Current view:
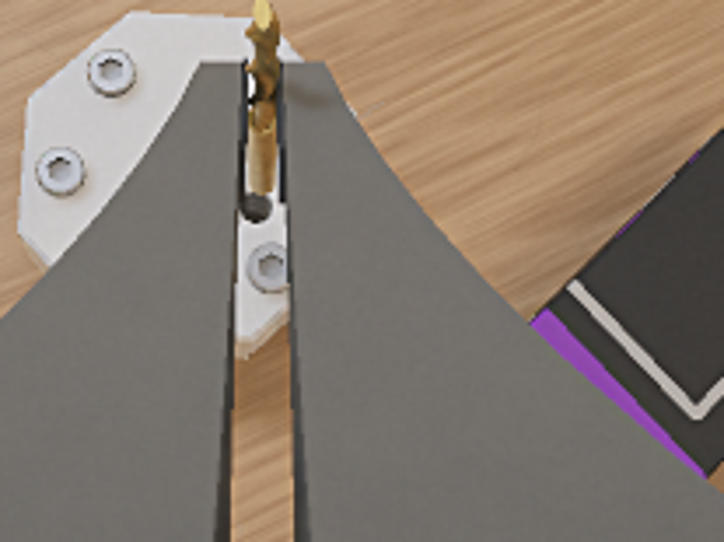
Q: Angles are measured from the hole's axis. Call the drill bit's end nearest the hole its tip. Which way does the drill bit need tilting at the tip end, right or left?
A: Left

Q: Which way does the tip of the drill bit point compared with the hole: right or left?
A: Right

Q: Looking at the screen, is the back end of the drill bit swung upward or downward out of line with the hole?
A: upward

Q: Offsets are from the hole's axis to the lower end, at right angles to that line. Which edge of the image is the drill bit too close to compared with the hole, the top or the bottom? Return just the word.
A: bottom
